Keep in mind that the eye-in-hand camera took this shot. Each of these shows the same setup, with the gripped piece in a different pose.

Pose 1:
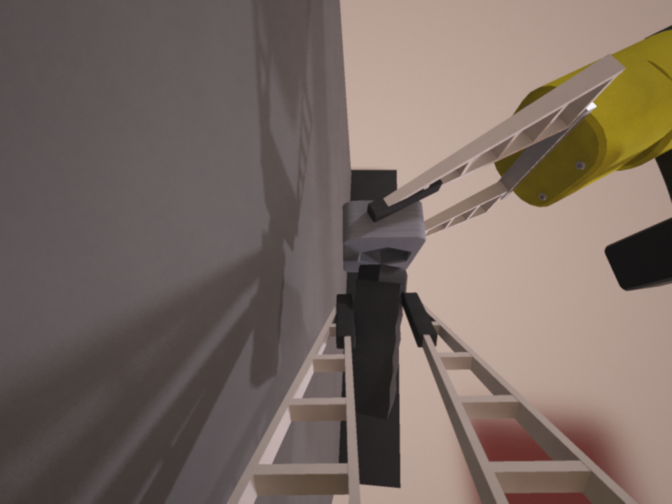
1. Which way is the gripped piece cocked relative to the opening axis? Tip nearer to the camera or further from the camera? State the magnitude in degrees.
Nearer, 7°
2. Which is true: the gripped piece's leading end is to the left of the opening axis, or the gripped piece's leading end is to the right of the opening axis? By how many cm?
Left, 0.03 cm

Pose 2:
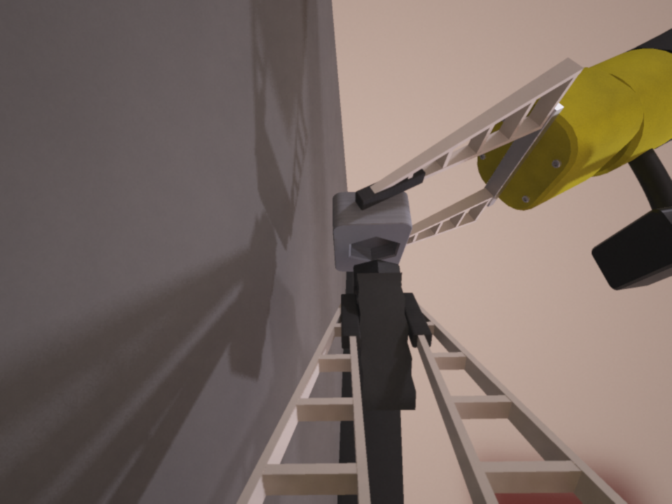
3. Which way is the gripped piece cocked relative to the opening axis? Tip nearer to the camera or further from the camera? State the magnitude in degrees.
0°
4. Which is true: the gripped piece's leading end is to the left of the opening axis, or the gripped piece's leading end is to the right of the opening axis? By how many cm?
0.00 cm

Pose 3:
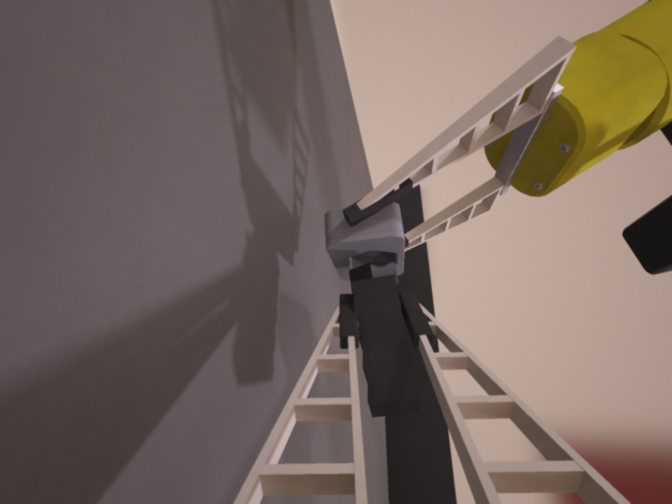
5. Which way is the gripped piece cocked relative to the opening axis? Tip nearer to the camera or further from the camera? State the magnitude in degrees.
Nearer, 5°
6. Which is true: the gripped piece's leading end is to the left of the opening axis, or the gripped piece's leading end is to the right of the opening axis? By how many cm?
Left, 0.06 cm
